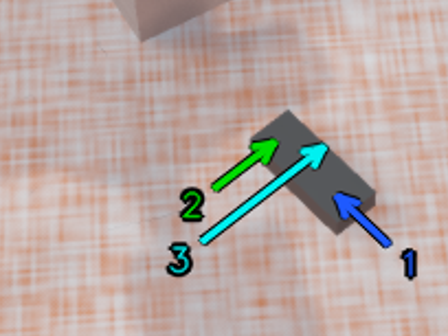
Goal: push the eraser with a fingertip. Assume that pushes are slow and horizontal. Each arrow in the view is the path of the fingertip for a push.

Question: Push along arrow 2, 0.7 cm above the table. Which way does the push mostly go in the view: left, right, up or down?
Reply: right

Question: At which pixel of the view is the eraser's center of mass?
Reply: (312, 171)

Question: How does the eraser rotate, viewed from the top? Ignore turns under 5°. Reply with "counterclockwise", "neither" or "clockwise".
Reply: clockwise
